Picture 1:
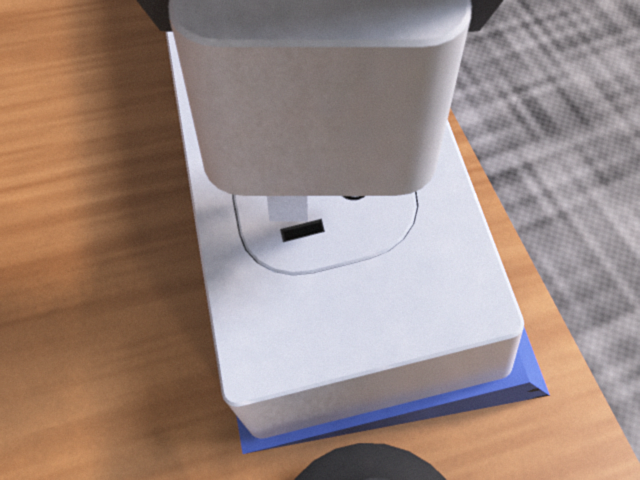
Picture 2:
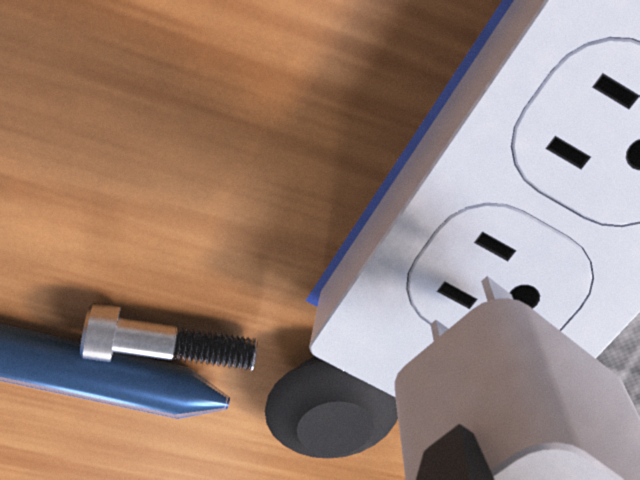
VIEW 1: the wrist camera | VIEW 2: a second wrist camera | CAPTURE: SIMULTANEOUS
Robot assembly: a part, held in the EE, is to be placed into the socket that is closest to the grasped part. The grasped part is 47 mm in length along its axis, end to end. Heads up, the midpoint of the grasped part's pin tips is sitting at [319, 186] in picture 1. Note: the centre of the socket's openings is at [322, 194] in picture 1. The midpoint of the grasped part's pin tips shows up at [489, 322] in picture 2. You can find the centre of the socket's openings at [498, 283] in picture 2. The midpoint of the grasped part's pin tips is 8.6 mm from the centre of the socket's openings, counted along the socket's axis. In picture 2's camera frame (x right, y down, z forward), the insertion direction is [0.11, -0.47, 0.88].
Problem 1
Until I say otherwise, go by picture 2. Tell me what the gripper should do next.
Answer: Swing the part's rear end 5 deg to the left and 5 deg toward the viewer, pivoting on its tip. Roll it 12 deg anticlockwise, as seen from its rear end. Shift the part 2.8 mm to the right and 2.7 mm toward the viewer. Then guide it straight in.
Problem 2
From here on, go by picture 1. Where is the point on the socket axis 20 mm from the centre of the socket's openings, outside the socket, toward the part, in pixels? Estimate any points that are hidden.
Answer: [307, 127]
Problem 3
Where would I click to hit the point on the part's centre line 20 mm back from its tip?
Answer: [319, 110]
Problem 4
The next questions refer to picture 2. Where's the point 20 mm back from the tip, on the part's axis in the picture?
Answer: [512, 399]
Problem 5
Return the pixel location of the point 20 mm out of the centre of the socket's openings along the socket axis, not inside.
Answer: [509, 345]
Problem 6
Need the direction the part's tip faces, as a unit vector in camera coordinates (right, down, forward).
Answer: [0.00, -0.53, 0.85]
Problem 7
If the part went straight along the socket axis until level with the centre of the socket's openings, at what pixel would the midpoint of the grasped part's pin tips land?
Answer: [485, 297]
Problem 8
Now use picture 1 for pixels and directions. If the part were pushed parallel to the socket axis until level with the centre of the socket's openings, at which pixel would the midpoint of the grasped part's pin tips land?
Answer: [326, 212]
